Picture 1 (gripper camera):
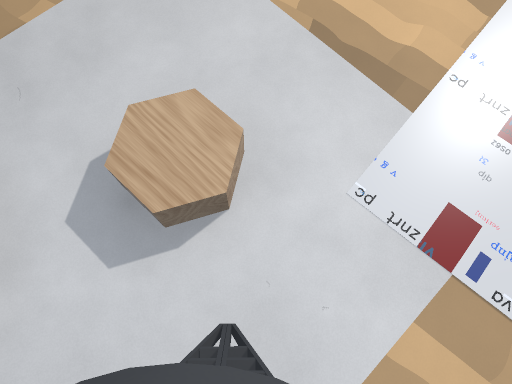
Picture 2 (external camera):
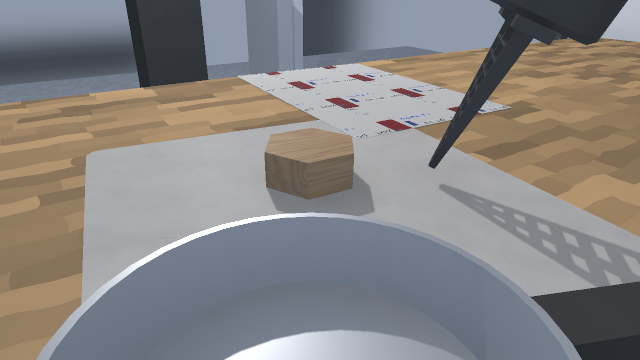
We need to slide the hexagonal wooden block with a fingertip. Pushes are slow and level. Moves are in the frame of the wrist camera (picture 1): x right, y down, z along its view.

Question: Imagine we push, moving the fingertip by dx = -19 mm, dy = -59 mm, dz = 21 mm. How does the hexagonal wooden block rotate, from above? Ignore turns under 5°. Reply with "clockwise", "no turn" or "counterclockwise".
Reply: no turn

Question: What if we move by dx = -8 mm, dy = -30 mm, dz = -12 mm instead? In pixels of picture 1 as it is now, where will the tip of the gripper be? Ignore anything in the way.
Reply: (205, 266)

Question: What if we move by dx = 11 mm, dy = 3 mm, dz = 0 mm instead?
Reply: (251, 335)

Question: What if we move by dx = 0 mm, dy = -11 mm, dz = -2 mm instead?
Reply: (227, 305)

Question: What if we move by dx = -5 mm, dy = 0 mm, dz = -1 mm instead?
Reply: (216, 329)
